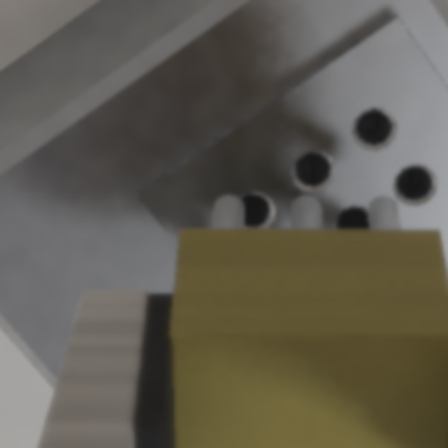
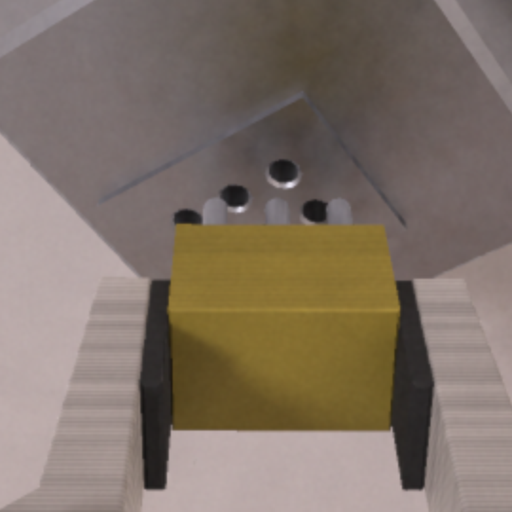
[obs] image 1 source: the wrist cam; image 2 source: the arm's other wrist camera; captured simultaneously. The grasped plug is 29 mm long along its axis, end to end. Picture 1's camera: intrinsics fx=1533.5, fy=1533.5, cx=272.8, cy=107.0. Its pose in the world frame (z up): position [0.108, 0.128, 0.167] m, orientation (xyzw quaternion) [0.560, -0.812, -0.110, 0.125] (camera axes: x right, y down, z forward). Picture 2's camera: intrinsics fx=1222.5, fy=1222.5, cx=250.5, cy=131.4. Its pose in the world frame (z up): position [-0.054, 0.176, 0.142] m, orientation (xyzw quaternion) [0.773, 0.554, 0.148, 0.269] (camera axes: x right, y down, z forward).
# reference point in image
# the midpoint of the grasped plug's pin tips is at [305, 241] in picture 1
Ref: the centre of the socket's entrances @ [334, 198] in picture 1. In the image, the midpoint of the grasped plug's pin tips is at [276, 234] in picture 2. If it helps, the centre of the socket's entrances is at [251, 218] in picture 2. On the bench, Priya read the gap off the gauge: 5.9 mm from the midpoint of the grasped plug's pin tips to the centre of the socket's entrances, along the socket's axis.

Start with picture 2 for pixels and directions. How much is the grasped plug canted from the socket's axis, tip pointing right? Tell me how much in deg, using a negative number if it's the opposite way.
-3.7

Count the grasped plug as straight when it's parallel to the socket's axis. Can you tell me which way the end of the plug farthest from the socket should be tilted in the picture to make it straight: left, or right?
Left

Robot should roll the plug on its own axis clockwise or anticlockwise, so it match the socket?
anticlockwise

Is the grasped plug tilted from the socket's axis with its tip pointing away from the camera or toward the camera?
Away

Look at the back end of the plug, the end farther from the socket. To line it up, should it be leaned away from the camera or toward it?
Away

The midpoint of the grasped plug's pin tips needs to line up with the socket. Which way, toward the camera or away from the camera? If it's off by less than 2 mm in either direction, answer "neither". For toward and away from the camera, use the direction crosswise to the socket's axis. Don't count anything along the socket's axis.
Away

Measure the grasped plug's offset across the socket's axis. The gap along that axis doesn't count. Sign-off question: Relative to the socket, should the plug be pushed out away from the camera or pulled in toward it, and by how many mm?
Out away from the camera, 2.5 mm
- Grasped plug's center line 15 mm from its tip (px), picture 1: [309, 324]
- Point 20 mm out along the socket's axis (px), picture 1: [358, 276]
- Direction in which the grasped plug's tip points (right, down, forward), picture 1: [-0.01, -0.46, 0.89]
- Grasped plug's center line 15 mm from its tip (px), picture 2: [279, 300]
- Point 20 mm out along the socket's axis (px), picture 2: [240, 321]
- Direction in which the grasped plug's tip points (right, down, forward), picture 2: [-0.01, -0.46, 0.89]
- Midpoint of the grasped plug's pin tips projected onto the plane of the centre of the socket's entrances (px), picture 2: [278, 206]
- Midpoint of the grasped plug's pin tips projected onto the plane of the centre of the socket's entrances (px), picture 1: [299, 219]
